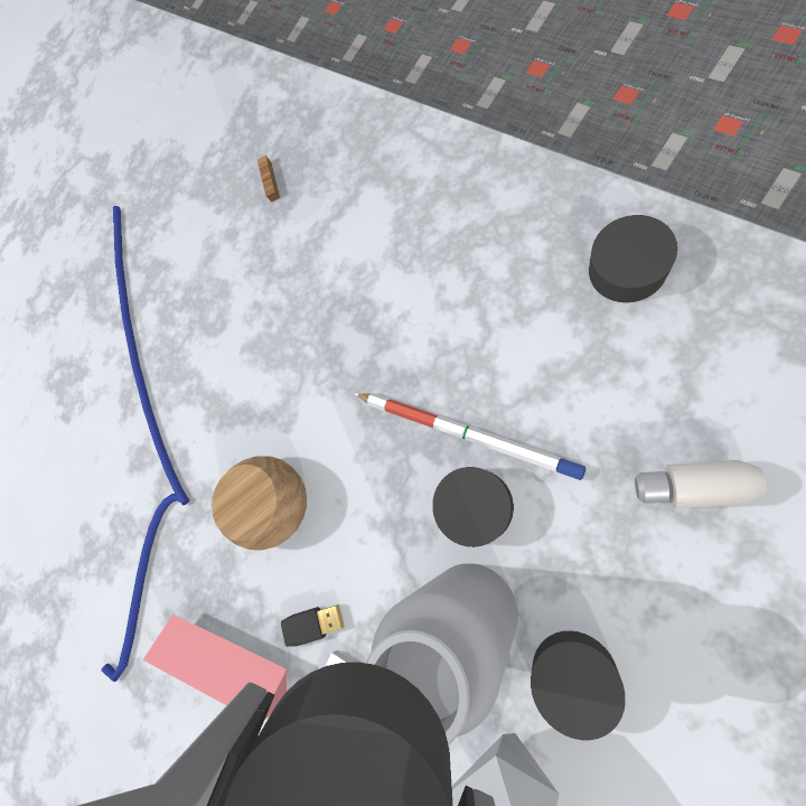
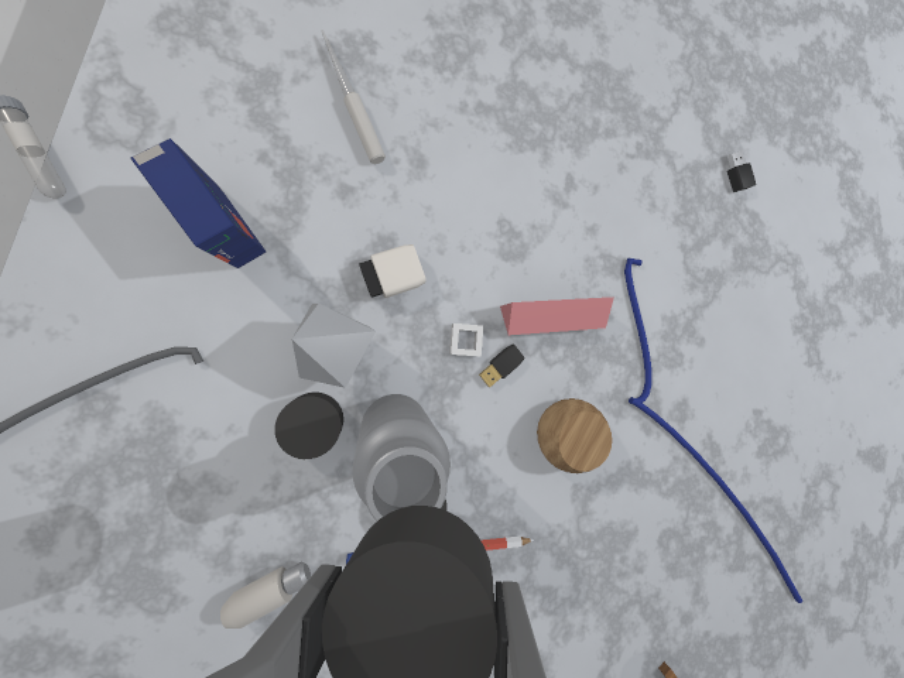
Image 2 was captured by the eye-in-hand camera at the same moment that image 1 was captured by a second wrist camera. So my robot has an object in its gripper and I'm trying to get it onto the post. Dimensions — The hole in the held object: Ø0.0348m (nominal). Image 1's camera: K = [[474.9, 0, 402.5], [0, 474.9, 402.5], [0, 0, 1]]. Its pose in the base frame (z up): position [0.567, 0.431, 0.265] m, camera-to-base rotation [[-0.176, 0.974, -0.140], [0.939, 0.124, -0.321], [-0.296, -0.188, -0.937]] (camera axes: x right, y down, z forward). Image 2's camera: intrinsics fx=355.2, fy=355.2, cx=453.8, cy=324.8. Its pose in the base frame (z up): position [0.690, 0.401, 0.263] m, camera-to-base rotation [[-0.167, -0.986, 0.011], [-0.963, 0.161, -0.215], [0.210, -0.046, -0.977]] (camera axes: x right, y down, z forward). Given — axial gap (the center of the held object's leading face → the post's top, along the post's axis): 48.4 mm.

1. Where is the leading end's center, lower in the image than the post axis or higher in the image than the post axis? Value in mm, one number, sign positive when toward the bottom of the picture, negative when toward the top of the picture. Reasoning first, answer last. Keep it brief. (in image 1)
Leading end at (354, 760), post at (413, 691)
Gap along the axis ≈ 48.4 mm
Pushed straight on, it lands at (418, 676)
Its miss has a component of 15.5 px toward the top of the picture
Scale that way ≈ 3.69 px/mm
Offset = 15.5 / 3.69 = 4.2 mm
Answer: -4.2

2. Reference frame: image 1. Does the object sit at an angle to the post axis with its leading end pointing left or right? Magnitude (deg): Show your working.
Leading end at (354, 760)
10 mm back along its center line: (346, 797)
If it were straight, that would be at (333, 788)
The difference has a component of 12.3 px right
At about 5.14 px/mm, that's 12.3 / 5.14 = 2.4 mm
Its tail end leans asin(2.4 / 10) = 14° that way, so its leading end points left
Answer: left, 14 degrees

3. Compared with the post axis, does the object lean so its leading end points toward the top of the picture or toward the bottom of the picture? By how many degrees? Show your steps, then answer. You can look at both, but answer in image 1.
Leading end at (354, 760)
10 mm back along its center line: (346, 797)
If it were straight, that would be at (333, 788)
The difference has a component of 7.6 px toward the bottom of the picture
At about 6.29 px/mm, that's 7.6 / 6.29 = 1.2 mm
Its tail end leans asin(1.2 / 10) = 7° that way, so its leading end points toward the top of the picture
Answer: up, 7 degrees
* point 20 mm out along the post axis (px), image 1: (391, 720)
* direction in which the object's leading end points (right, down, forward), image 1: [0.06, 0.08, 1.00]
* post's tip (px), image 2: (407, 489)
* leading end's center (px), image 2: (421, 578)
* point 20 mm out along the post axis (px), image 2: (411, 512)
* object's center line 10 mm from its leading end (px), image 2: (415, 604)
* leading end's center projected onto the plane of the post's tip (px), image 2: (407, 500)
